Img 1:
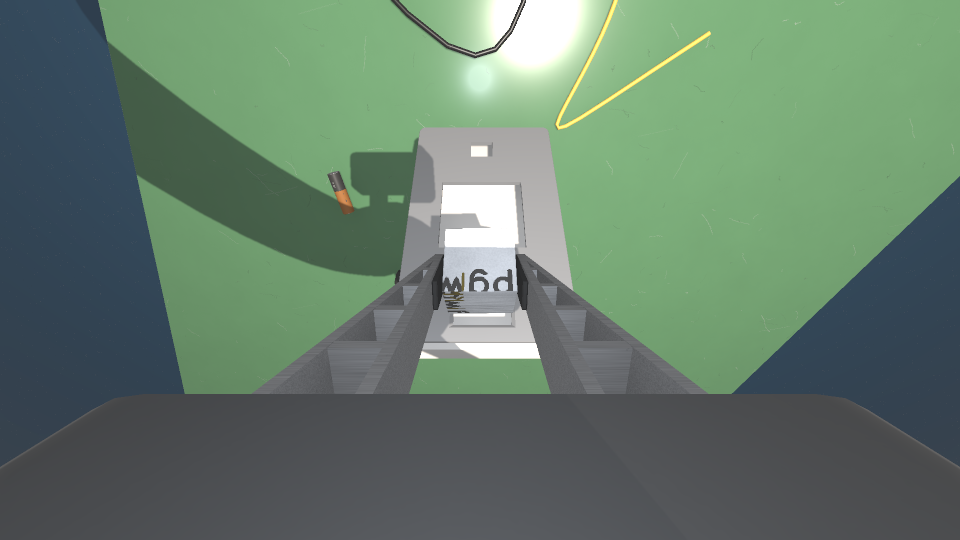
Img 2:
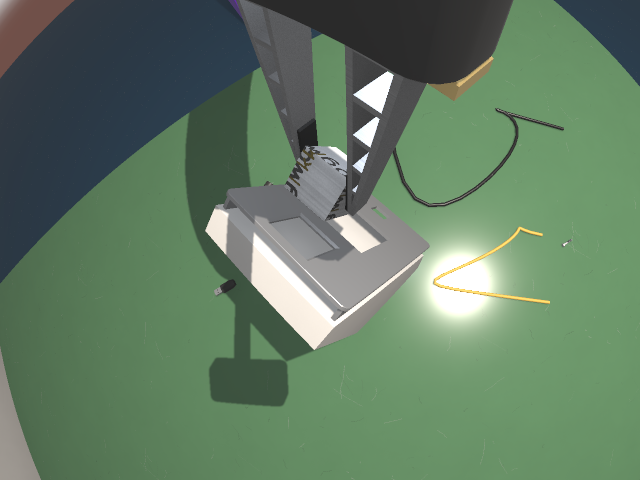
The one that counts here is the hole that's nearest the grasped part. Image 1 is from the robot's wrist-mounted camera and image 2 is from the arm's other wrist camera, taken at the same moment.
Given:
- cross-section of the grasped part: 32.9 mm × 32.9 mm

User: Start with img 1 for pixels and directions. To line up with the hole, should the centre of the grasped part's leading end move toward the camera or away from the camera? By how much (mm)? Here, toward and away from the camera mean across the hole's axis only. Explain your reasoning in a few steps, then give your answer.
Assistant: Img 1: leading end at [480, 283], hole at [482, 296]
Img 2: leading end at [319, 200], hole at [303, 234]
Let g be the gap along the axis, d the offset away from img 1's camera, and s the offset to the right in img 1
s ≈ -1.1 mm
In img 1 it looks 6.9 mm out along the axis: 0.42 g + 0.91 d + 0.01 s = 6.9
In img 2 it looks 22.1 mm out along the axis: 0.88 g + 0.43 d - 0.19 s = 22.1
Solving: g = 27.3 mm, d = -5.0 mm
Answer: away, 5.0 mm
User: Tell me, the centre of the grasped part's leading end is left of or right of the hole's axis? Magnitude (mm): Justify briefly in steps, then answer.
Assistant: Leading end at [480, 283], hole at [482, 296]
Gap along the axis ≈ 27.3 mm
Pushed straight in, it lands at [480, 304]
Its miss has a component of 1.8 px left
Scale that way ≈ 1.64 px/mm
Offset = 1.8 / 1.64 = 1.1 mm
Answer: left, 1.1 mm
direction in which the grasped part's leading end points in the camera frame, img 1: [0.02, 0.46, 0.89]
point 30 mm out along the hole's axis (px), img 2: [327, 197]
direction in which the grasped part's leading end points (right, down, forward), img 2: [-0.46, 0.74, 0.49]
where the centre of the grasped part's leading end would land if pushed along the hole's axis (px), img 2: [298, 234]
